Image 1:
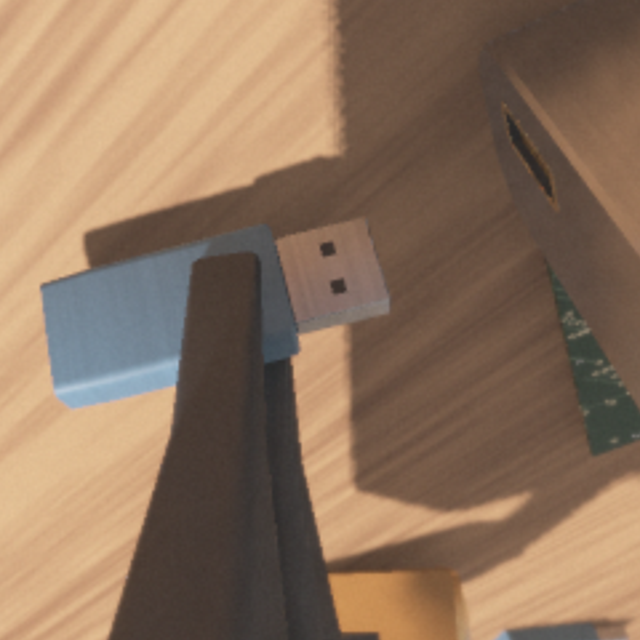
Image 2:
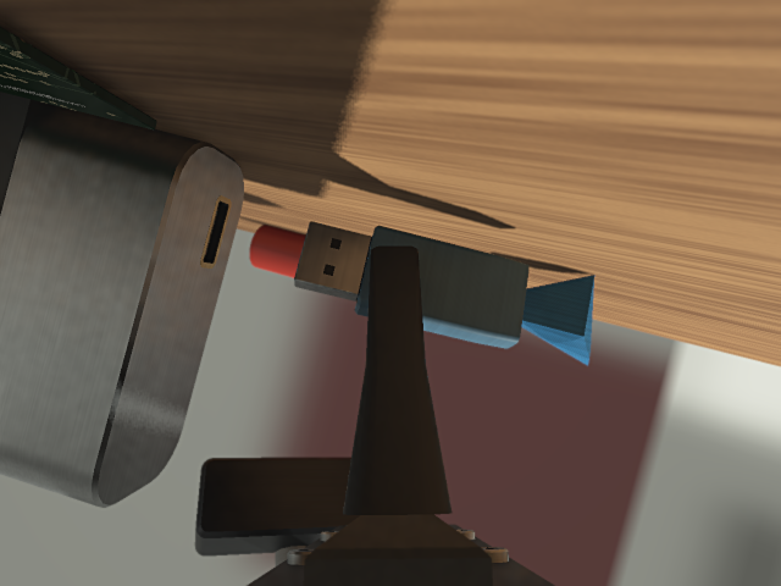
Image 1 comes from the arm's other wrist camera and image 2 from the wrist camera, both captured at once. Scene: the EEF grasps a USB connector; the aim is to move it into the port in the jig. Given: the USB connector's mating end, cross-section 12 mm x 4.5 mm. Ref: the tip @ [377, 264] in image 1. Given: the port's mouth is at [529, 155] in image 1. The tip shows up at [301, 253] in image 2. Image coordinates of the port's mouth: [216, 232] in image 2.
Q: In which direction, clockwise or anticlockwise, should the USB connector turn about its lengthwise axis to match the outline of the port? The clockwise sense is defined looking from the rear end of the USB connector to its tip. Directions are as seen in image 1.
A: anticlockwise

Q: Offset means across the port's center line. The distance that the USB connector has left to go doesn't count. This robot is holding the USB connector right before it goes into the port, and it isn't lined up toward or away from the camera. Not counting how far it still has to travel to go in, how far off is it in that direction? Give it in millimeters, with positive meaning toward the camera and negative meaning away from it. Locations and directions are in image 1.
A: -5.6 mm

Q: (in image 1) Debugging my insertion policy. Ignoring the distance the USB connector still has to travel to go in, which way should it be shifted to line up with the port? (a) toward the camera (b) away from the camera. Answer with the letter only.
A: a

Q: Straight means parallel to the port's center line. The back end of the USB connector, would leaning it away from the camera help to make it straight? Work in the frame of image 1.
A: Yes

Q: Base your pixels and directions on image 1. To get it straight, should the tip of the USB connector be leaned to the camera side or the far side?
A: Lean it 7° to the camera side.

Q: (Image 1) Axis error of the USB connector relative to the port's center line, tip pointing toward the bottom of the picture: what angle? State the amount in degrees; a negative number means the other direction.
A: 8

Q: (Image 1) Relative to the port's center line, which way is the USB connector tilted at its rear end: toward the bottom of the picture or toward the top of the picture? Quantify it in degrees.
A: 8 deg up

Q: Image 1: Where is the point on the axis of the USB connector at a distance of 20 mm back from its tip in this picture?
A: [224, 303]

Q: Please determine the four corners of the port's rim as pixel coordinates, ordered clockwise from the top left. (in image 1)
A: [504, 107], [549, 172], [555, 205], [510, 140]

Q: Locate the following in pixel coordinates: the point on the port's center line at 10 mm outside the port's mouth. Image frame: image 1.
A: [446, 190]

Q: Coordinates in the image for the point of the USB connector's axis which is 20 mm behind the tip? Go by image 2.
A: [405, 279]

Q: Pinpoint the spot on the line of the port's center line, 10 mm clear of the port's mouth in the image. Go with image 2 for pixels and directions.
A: [262, 245]

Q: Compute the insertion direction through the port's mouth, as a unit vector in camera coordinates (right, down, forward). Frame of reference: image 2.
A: [-0.96, -0.26, 0.10]

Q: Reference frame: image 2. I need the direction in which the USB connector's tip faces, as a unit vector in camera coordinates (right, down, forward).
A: [-0.97, -0.24, -0.09]

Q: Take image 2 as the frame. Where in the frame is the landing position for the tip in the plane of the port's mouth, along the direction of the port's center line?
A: [200, 226]

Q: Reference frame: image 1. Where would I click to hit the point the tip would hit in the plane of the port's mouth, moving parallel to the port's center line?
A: [536, 198]
